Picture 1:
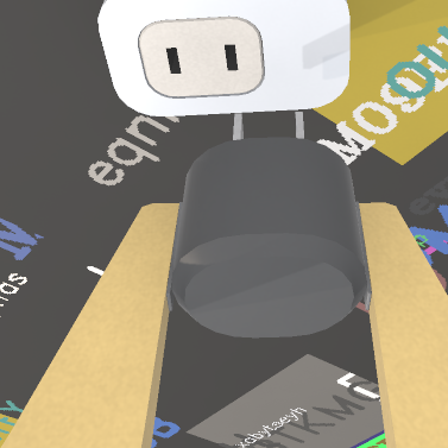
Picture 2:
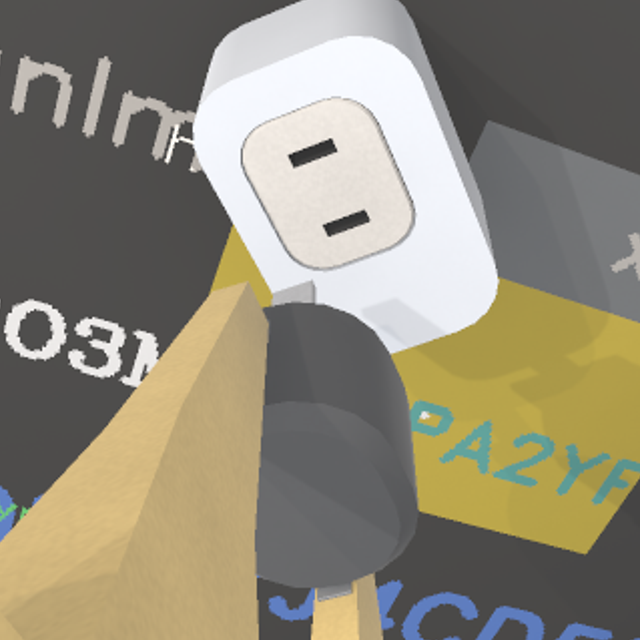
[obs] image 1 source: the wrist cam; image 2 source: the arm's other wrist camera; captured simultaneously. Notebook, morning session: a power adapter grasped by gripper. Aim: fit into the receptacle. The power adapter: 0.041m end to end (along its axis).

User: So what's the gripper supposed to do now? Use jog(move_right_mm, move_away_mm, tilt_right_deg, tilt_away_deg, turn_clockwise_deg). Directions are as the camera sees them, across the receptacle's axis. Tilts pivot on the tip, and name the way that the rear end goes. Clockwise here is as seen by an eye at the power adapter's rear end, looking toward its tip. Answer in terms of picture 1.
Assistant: jog(-15.3, -6.9, 0, 1, -2)
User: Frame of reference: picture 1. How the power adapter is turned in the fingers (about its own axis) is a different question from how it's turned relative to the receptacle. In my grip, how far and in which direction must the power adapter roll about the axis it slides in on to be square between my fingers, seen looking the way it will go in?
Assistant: 2° clockwise
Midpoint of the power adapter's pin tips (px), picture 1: [269, 122]
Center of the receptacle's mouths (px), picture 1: [202, 59]
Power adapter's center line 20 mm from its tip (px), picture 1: [269, 195]
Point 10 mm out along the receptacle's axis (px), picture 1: [198, 88]
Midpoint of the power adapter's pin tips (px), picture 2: [311, 322]
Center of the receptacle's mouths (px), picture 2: [330, 189]
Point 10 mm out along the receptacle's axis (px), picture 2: [328, 221]
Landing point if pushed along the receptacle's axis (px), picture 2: [313, 281]
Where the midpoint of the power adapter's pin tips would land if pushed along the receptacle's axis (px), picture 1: [269, 87]
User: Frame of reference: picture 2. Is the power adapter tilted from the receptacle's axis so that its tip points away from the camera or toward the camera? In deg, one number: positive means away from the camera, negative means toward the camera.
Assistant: 0
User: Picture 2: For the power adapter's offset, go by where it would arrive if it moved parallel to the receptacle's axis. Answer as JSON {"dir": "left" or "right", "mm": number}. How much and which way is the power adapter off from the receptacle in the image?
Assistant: {"dir": "left", "mm": 2.0}
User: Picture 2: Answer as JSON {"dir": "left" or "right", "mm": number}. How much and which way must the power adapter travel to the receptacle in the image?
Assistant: {"dir": "right", "mm": 2.0}
